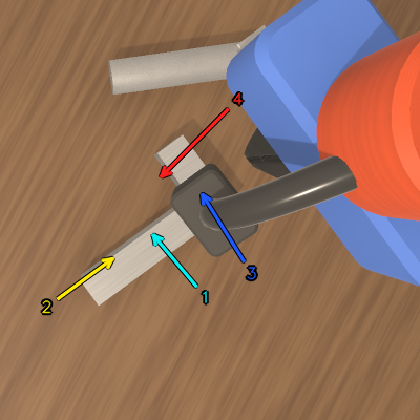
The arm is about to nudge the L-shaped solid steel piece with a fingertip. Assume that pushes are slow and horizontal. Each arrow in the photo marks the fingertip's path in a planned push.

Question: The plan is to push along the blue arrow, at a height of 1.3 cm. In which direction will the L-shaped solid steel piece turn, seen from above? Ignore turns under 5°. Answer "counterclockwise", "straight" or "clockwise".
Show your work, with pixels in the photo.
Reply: The push goes from (243, 261) to (202, 194).
In the photo, it goes mostly up.
The center of mass is at (162, 222).
The push's line passes right of the center of mass.
Pushing up, right of the center of mass, turns it counterclockwise.
Answer: counterclockwise
